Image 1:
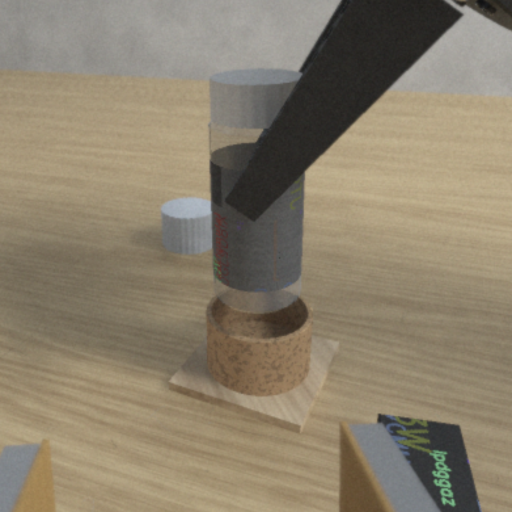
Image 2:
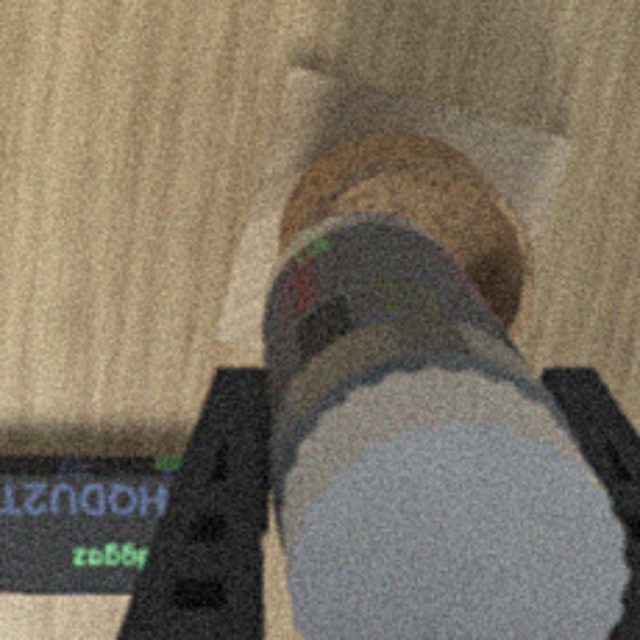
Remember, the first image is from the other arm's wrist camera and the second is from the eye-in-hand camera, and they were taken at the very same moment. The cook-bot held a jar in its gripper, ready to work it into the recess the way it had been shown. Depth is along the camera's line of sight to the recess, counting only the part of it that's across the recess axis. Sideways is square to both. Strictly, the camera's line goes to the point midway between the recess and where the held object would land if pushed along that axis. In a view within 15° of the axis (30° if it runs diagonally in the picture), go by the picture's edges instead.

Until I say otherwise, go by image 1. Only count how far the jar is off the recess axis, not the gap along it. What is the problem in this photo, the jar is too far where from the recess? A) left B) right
A
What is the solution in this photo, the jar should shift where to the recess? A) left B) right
B
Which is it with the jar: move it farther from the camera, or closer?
Move it farther from the camera, 9 mm.
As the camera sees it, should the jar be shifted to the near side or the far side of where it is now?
the far side
